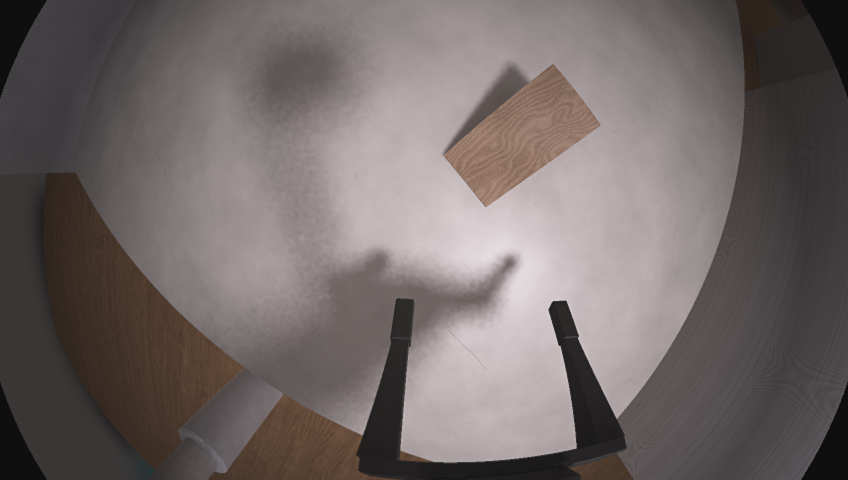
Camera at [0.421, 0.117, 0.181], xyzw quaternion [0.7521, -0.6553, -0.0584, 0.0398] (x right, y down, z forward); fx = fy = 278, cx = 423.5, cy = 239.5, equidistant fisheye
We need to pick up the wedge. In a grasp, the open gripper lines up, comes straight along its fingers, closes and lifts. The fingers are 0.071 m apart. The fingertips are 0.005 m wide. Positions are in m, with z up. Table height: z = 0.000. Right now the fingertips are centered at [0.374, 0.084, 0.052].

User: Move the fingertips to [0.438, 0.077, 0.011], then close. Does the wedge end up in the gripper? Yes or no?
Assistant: No

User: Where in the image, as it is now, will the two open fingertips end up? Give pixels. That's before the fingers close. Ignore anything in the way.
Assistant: [444, 182] and [552, 190]

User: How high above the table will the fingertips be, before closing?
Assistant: 0.011 m

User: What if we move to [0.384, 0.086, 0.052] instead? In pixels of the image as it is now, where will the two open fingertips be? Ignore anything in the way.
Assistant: [412, 284] and [550, 287]

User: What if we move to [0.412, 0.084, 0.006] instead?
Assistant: [426, 221] and [534, 226]

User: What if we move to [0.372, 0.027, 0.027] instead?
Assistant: [509, 303] and [605, 300]

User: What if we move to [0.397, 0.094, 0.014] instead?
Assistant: [406, 245] and [520, 249]

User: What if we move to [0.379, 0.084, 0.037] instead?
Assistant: [417, 286] and [541, 288]

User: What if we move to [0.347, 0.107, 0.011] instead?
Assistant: [378, 315] and [484, 319]

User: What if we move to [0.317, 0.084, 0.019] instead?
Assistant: [407, 363] and [509, 364]
